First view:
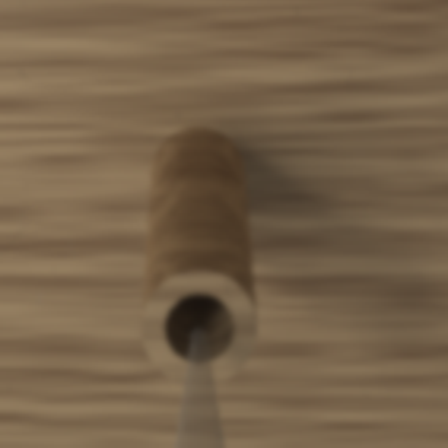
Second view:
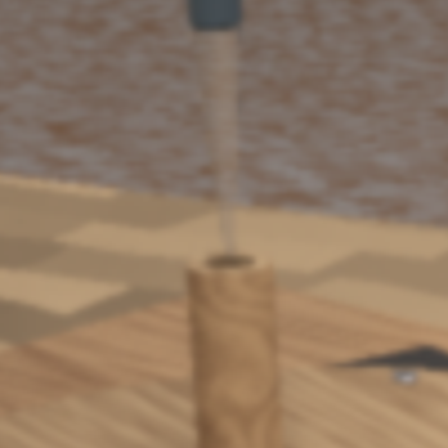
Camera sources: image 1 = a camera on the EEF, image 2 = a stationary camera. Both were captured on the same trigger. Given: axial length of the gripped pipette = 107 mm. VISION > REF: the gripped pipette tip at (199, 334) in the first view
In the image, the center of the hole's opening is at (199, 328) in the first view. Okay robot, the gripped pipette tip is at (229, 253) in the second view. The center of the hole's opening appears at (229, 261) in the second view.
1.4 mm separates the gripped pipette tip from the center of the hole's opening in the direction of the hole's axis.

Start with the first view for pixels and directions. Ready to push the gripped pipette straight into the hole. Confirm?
Yes. It's lined up and straight, so push it straight in.
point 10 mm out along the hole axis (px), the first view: (199, 378)
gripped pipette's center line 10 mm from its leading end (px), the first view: (199, 386)
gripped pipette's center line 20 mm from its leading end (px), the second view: (222, 131)
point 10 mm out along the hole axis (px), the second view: (226, 201)
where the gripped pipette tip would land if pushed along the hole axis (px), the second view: (229, 261)
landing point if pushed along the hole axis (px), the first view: (199, 328)
